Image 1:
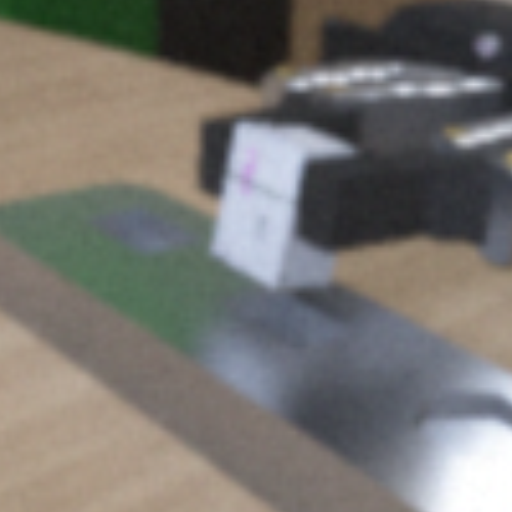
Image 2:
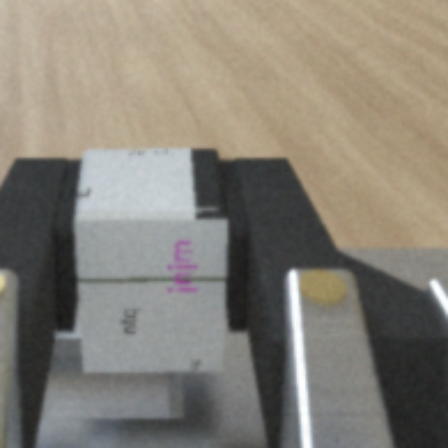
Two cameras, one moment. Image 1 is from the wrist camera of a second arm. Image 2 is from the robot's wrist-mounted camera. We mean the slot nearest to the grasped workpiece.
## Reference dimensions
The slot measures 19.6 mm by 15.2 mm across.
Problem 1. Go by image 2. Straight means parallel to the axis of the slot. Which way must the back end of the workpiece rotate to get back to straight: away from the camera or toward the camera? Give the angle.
Away from the camera, 8°

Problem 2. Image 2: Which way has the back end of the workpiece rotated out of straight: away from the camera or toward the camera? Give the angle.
Toward the camera, 8°

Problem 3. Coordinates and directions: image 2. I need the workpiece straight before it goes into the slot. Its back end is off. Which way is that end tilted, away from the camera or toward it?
Toward the camera.

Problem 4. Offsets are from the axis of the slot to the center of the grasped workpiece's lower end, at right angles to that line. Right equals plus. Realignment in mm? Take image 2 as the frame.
-8 mm
